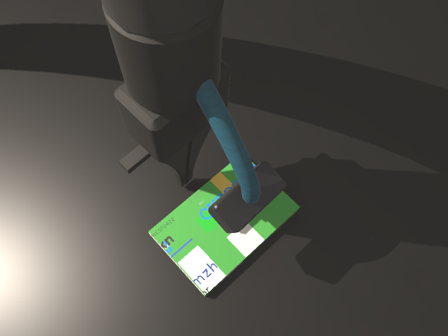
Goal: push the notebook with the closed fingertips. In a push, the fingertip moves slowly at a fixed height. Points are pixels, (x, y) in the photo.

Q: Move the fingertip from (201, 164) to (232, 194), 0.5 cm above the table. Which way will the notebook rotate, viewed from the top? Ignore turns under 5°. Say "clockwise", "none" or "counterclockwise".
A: clockwise
